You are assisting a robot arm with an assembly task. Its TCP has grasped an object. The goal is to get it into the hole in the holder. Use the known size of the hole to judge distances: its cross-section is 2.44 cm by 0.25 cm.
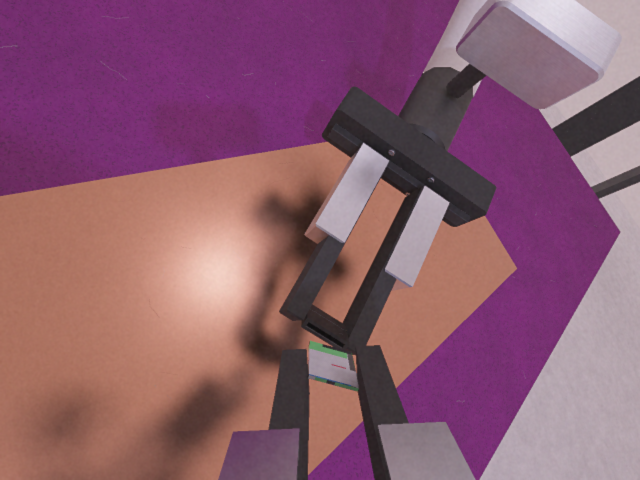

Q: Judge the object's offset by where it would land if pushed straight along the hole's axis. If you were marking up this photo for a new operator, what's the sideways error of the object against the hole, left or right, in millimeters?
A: Right, 2.1 mm
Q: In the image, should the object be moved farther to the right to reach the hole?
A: No
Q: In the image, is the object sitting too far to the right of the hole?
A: Yes
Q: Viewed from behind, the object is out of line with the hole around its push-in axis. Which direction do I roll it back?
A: Clockwise
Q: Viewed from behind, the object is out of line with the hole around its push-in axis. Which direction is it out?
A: Counterclockwise
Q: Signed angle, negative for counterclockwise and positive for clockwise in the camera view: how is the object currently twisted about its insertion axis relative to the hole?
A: -17°
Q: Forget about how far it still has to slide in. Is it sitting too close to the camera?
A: No
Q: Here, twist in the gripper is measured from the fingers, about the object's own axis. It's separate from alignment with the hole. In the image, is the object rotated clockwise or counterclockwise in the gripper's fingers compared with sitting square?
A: clockwise
